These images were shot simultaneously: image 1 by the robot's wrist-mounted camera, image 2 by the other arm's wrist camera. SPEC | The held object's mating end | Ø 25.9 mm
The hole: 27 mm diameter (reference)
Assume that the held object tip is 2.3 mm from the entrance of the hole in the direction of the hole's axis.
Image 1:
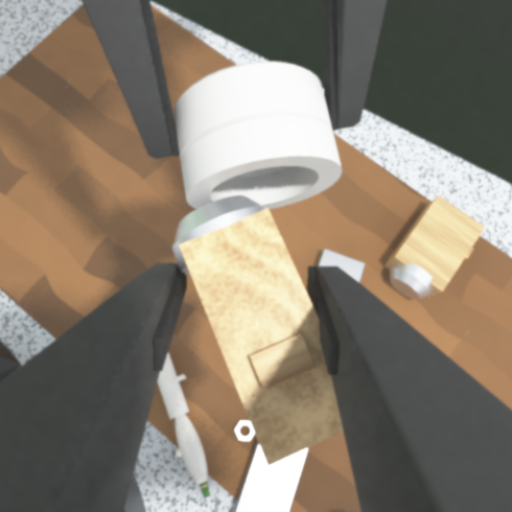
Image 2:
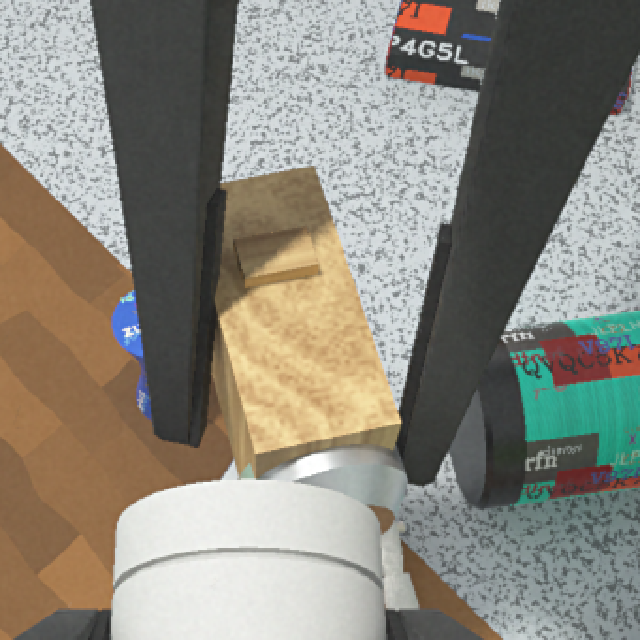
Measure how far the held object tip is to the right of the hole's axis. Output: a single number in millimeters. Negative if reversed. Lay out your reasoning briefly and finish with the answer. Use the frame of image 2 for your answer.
Tip at (335,533), hole at (248,533)
Gap along the axis ≈ 2.3 mm
Pushed straight in, it lands at (335,548)
Its miss has a component of 87.2 px to the right
Scale that way ≈ 6.72 px/mm
Offset = 87.2 / 6.72 = 13.0 mm
Final answer: 13.0
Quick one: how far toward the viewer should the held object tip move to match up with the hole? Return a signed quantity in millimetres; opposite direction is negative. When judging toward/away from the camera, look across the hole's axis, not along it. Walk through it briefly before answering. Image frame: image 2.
Image 2: tip at (335,533), hole at (248,533)
Image 1: tip at (213,212), hole at (264,188)
Let g be the gap along the axis, d the offset away from image 2's camera, and s the offset to the right in image 2
s ≈ 13.0 mm
In image 2 it looks 0.0 mm out along the axis: 0.93 g - 0.36 d + 0.02 s = 0.0
In image 1 it looks 3.7 mm out along the axis: 0.95 g + 0.31 d - 0.05 s = 3.7
Solving: g = 2.4 mm, d = 6.8 mm
Final answer: 6.8
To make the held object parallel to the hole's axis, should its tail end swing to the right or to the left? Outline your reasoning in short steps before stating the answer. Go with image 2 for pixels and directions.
Tip at (335,533)
50 mm back along its center line: (258,272)
If it were straight, that would be at (325,262)
The difference has a component of 67.1 px to the left
At about 5.83 px/mm, that's 67.1 / 5.83 = 11.5 mm
Its tail end leans asin(11.5 / 50) = 13° that way, so its tip points to the right
Final answer: right
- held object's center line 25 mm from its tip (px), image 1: (252,304)
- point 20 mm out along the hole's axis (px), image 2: (248,412)
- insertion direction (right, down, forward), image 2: [0.00, 0.93, -0.37]
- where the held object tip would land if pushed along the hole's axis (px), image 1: (212,204)
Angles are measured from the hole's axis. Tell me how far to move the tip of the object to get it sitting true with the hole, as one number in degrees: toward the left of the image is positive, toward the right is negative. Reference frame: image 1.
-13°
